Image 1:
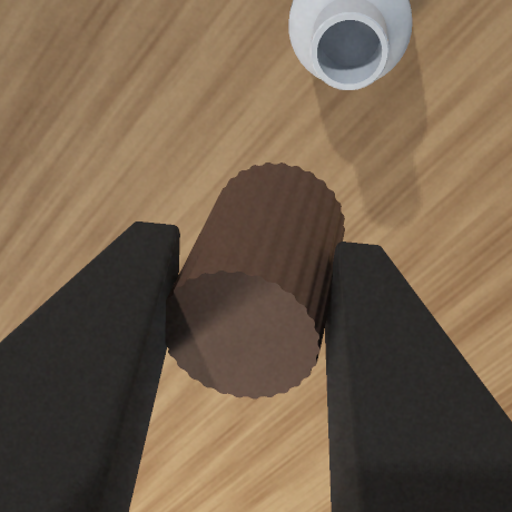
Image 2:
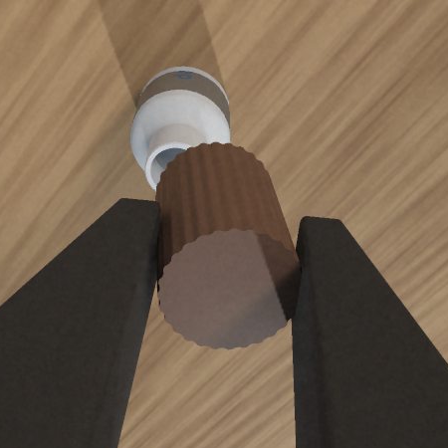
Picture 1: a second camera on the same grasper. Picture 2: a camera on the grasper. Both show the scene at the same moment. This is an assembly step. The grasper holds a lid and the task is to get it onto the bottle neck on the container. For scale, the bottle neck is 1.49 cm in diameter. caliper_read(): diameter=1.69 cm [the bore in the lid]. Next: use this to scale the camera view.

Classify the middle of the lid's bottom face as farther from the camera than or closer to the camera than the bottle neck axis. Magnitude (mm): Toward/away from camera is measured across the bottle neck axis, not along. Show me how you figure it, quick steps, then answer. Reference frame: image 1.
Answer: Image 1: leading end at x=279, y=221, bottle neck at x=349, y=52
Image 2: leading end at x=214, y=196, bottle neck at x=176, y=171
Let g be the gap along the axis, d the offset away from image 1's camera, and s the offset to the right in image 1
s ≈ -8.8 mm
In image 1 it looks 25.4 mm out along the axis: 0.3 g + 0.95 d + 0.09 s = 25.4
In image 2 it looks 3.3 mm out along the axis: 0.45 g - 0.89 d + 0.09 s = 3.3
Solving: g = 39.2 mm, d = 15.2 mm
Answer: farther, 15.2 mm
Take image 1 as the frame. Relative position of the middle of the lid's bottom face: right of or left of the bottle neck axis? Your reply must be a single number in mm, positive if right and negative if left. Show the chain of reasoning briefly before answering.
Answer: Leading end at x=279, y=221, bottle neck at x=349, y=52
Gap along the axis ≈ 39.1 mm
Pushed straight on, it lands at x=296, y=124
Its miss has a component of 45.3 px left
Scale that way ≈ 5.16 px/mm
Offset = 45.3 / 5.16 = 8.8 mm
Answer: -8.8
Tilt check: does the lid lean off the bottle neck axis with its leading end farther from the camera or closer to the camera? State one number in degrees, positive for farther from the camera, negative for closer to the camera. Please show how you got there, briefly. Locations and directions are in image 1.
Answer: Leading end at x=279, y=221
20 mm back along its center line: x=253, y=296
If it were straight, that would be at x=267, y=295
The difference has a component of 2.8 px farther from the camera
At about 6.01 px/mm, that's 2.8 / 6.01 = 0.5 mm
Its rear end leans asin(0.5 / 20) = 1° that way, so its leading end points closer to the camera
Answer: -1
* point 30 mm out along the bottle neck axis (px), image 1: x=347, y=113
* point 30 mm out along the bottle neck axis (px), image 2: x=167, y=240
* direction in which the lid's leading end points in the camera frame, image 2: [-0.13, -0.52, 0.85]
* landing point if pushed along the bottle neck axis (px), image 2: x=216, y=112
